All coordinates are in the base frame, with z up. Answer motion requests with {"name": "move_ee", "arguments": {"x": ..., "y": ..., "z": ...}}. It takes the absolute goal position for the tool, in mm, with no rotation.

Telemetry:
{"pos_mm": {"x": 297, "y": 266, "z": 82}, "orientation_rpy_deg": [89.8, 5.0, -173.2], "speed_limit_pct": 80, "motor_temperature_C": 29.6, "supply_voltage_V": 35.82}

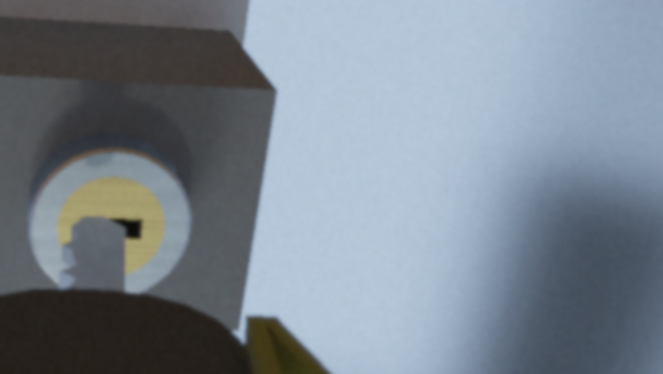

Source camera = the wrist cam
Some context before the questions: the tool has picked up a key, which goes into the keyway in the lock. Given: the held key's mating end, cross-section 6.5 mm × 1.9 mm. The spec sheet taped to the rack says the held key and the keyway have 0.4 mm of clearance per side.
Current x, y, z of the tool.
{"x": 297, "y": 266, "z": 82}
